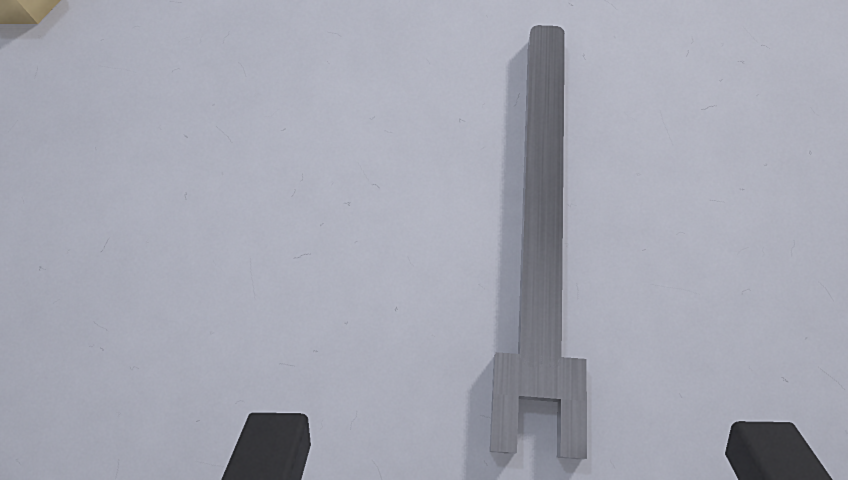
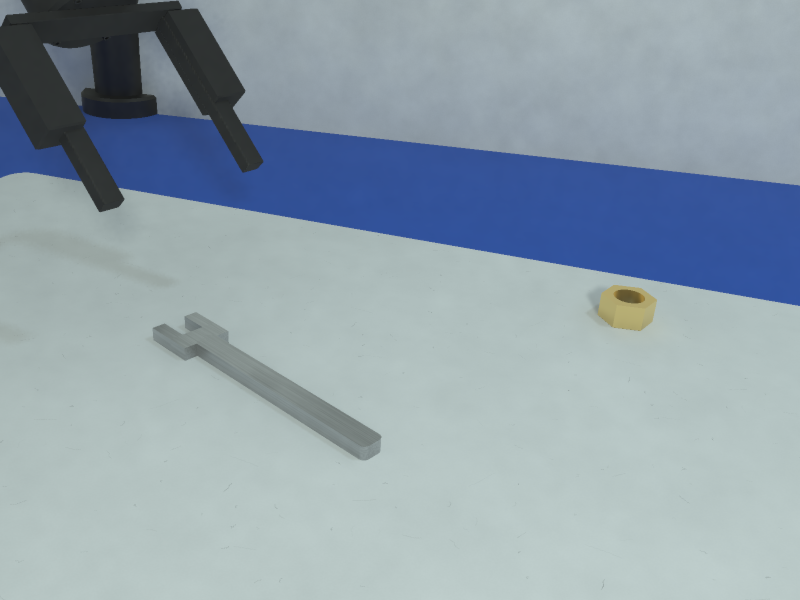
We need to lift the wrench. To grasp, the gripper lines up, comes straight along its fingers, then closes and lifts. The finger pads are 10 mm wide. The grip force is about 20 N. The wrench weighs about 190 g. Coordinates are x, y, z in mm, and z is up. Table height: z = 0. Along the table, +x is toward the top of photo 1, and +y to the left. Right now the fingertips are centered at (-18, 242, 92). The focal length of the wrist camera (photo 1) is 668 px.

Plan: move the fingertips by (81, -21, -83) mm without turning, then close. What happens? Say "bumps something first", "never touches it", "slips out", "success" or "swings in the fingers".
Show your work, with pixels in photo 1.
Open fingertips: (420, 223) and (660, 225)
Their height above the table: 9 mm
Way in: clear.
The fingers overlap it by 4 mm from their tips.
Width at the pads: 13 mm
Once gripped, the pads press on it about 5° from head-on.
Weight: about 190 g
Center of mass: (541, 238)
The pads can hold that.
Answer: success
